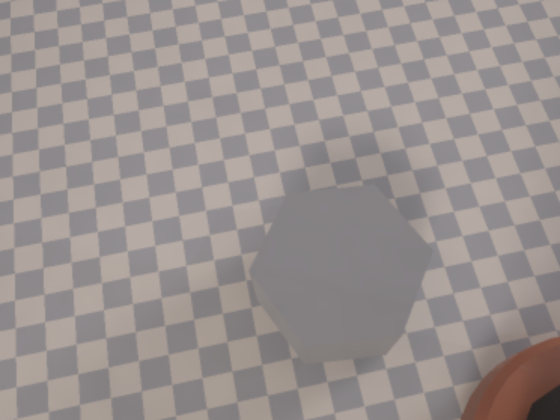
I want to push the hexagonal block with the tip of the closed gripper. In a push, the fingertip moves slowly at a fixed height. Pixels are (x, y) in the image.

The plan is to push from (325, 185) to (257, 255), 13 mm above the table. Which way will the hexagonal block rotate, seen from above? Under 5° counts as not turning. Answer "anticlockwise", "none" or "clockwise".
anticlockwise
